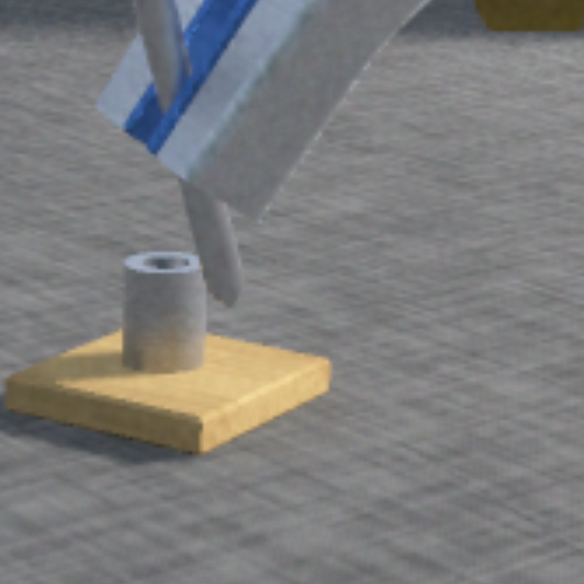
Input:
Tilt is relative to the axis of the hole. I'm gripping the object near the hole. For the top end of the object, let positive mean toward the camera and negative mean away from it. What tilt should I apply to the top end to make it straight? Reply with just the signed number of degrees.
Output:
-14
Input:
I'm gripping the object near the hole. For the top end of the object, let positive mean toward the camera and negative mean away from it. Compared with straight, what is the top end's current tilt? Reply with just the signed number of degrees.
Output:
14
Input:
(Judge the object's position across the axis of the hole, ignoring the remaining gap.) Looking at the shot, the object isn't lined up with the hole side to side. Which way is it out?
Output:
Right
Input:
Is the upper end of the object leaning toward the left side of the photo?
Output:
Yes
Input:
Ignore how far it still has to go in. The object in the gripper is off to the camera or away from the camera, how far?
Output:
To the camera, 28.7 mm.
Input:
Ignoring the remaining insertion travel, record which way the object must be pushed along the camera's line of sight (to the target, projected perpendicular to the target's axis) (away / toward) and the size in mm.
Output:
Away, 28.7 mm
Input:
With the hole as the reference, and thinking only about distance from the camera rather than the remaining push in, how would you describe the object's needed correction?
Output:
Further from the camera
